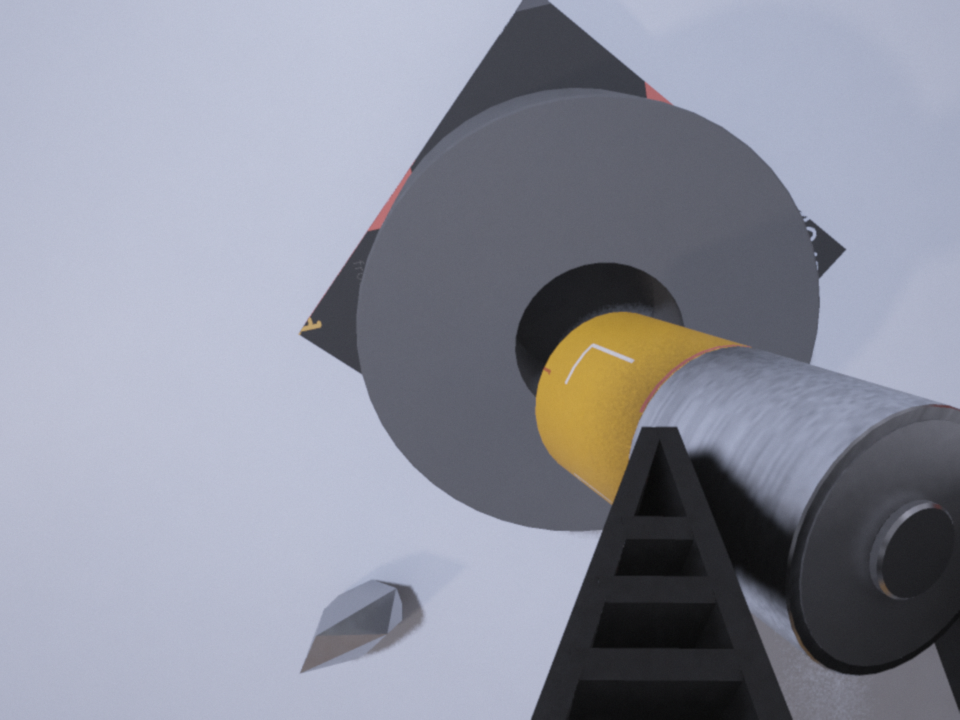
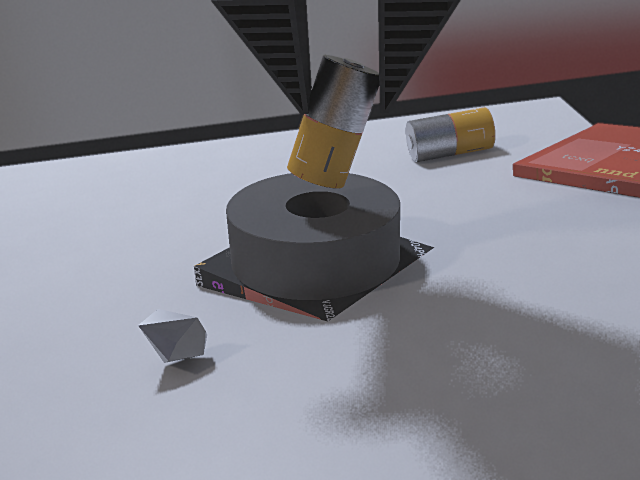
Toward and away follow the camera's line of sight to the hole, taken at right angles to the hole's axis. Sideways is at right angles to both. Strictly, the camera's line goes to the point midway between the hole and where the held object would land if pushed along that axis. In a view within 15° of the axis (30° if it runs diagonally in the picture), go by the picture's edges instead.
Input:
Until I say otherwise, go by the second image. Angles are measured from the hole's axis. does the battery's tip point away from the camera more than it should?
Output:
no

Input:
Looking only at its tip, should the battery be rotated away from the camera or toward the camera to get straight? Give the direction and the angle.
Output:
Away from the camera, 7.0°

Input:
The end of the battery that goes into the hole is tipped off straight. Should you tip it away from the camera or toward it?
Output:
away

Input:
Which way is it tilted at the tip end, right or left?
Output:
left

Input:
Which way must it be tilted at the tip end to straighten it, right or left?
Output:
right

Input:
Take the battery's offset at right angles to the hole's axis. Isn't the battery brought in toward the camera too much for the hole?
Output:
Yes
